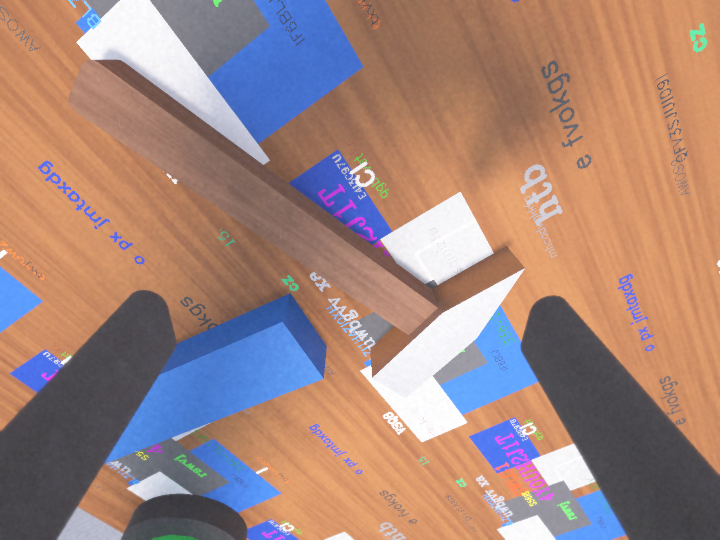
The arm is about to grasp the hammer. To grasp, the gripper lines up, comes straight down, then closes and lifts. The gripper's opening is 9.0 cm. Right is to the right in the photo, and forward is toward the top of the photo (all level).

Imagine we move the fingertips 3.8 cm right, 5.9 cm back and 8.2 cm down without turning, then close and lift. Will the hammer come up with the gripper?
Yes

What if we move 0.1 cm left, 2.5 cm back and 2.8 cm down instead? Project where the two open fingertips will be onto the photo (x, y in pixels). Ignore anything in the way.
[219, 331] and [474, 334]
